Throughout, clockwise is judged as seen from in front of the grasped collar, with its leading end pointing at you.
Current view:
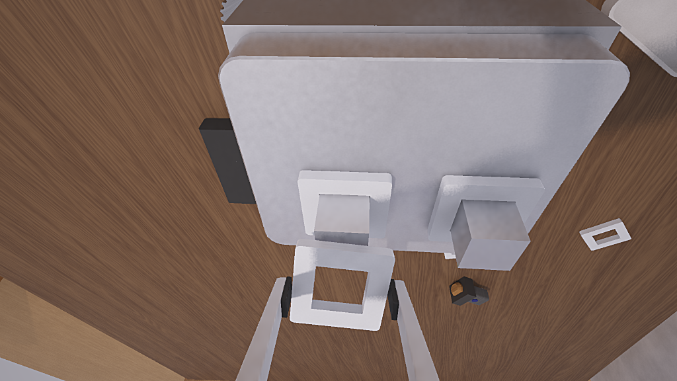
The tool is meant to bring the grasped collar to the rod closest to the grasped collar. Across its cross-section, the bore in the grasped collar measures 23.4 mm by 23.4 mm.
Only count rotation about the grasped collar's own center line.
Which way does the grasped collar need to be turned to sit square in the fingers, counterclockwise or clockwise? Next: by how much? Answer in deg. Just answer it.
Clockwise, 6 deg
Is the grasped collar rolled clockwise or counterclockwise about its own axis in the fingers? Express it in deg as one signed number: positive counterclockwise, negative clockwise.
6
